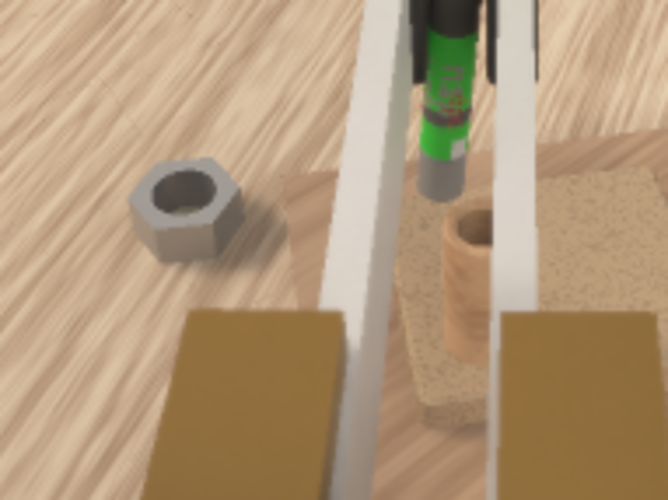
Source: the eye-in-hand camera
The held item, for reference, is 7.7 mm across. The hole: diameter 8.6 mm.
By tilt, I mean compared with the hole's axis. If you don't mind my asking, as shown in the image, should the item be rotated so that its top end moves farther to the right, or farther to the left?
Its top end should move 4° farther to the left.
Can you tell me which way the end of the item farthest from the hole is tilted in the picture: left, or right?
Right
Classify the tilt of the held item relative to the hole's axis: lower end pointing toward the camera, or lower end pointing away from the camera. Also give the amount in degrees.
toward, 1 degree
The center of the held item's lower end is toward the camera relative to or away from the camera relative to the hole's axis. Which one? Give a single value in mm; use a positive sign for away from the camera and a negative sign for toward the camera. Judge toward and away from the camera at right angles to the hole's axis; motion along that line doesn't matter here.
3.2
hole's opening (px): (483, 224)
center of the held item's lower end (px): (440, 190)
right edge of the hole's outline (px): (509, 225)
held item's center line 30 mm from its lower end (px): (452, 43)
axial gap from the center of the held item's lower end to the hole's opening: 4.7 mm
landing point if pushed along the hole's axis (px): (440, 210)
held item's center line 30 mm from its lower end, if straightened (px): (439, 45)
